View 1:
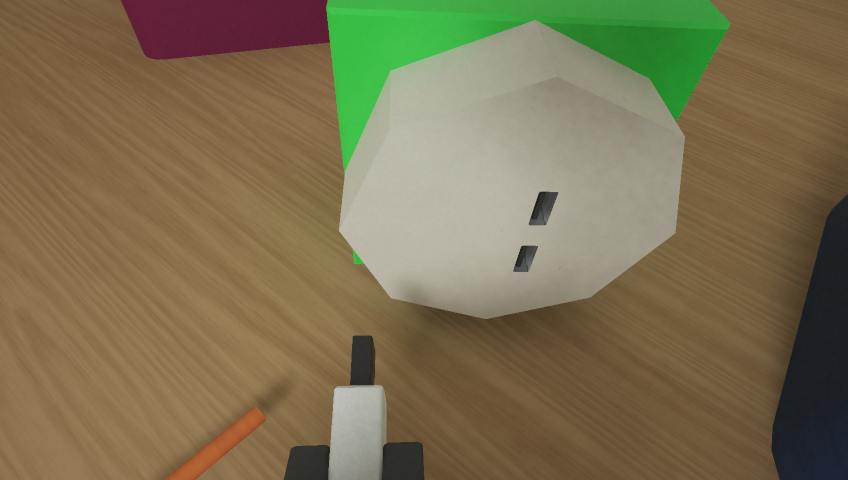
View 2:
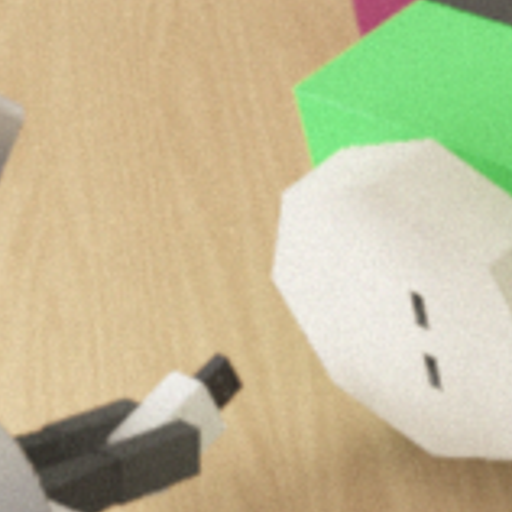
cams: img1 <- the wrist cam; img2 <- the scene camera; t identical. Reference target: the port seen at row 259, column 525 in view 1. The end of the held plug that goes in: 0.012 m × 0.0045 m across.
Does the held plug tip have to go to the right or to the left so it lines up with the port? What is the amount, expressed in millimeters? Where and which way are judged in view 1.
right, 43.7 mm
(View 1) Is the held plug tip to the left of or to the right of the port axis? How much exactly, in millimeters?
left, 43.7 mm
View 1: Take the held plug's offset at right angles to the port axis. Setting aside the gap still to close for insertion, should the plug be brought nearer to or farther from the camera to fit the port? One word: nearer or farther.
farther
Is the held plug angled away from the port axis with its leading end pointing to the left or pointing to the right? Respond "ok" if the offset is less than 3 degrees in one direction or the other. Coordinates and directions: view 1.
ok
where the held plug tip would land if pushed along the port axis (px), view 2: (301,311)
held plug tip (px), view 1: (364,343)
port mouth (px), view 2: (432,371)
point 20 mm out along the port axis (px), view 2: (385,414)
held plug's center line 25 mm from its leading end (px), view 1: (359,457)
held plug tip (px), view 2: (230,368)
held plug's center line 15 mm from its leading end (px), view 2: (193,407)
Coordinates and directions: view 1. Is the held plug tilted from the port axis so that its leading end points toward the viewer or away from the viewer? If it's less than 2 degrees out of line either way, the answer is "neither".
toward
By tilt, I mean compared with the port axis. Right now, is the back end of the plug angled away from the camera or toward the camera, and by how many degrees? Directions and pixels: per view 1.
Away from the camera, 8.8 degrees
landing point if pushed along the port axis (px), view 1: (369,251)
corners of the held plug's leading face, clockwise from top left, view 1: (352,335), (372,334), (375,351), (357,351)
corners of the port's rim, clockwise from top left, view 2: (421,351), (436,356), (443,392), (429,386)
